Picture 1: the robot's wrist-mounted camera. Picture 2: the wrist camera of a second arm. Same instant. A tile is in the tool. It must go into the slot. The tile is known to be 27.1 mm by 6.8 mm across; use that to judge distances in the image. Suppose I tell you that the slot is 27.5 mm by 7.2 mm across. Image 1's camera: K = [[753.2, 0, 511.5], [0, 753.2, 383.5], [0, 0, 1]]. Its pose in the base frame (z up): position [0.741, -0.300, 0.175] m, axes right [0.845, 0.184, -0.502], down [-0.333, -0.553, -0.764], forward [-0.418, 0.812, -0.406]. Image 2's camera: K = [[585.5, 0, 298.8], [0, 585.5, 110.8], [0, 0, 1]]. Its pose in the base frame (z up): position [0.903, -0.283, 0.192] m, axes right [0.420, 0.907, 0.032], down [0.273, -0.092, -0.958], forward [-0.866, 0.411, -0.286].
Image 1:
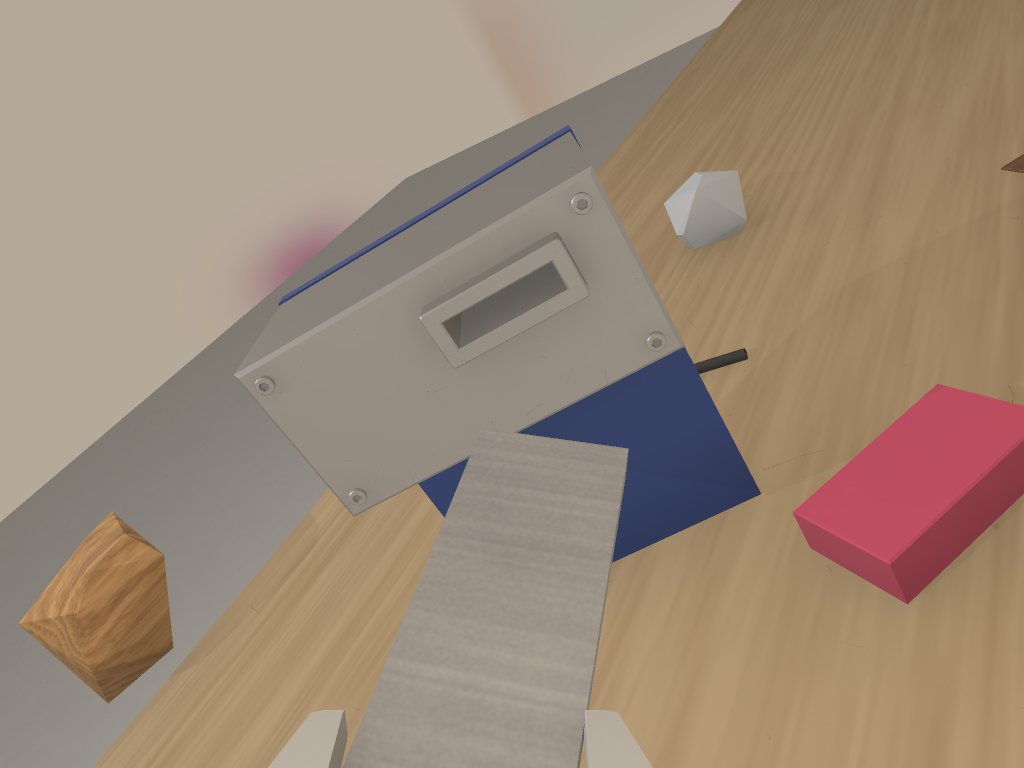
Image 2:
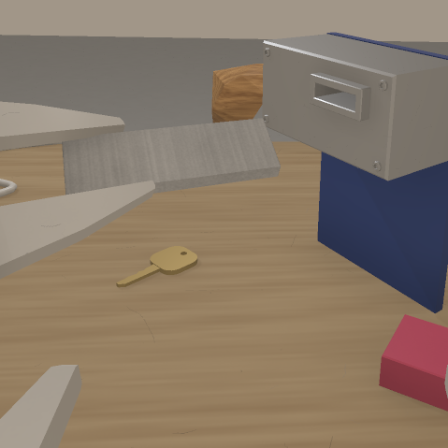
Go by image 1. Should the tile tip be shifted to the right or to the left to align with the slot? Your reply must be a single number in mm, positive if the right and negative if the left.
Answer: -6.7
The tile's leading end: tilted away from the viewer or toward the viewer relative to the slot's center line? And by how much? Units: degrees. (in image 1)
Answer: toward, 8°
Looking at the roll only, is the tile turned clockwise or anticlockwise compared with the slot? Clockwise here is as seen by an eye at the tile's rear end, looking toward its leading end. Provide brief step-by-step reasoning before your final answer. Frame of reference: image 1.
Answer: Across its leading end, its midline runs from (482, 441) to (627, 461)
Matched to the slot, that would run from (493, 469) to (619, 431)
So it's rolled about 30° clockwise
So: clockwise
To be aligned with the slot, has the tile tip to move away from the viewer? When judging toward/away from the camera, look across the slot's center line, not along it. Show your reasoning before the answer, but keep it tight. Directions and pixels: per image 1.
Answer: Image 1: leading end at (553, 451), slot at (504, 307)
Image 2: leading end at (270, 146), slot at (333, 96)
Let g be the gap along the axis, d the offset away from image 1's camera, and s the offset to the right in image 1
s ≈ 6.7 mm
In image 1 it looks 27.0 mm out along the axis: 0.36 g + 0.93 d - 0.05 s = 27.0
In image 2 it looks 30.5 mm out along the axis: 0.75 g + 0.46 d - 0.47 s = 30.5
Solving: g = 35.2 mm, d = 15.8 mm
So: no
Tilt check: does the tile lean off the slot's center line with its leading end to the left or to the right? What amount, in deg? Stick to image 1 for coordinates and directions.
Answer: right, 16°
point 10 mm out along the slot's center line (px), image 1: (505, 324)
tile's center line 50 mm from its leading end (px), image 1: (484, 697)
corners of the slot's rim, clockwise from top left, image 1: (441, 324), (551, 262), (567, 289), (459, 349)
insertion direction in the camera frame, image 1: [-0.03, -0.45, 0.89]
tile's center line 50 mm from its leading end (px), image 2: (151, 160)
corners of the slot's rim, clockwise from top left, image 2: (314, 82), (355, 95), (354, 111), (313, 97)
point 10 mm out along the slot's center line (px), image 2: (317, 99)
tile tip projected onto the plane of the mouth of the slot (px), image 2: (331, 131)
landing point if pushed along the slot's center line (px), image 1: (541, 368)
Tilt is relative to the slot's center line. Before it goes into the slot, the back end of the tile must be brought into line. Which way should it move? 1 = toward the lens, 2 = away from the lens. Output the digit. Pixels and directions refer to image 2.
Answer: 1
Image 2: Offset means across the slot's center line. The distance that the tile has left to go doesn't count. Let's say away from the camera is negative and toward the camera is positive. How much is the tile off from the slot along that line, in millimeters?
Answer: -6.8 mm
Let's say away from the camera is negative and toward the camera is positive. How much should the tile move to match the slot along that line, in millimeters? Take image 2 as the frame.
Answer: +6.8 mm
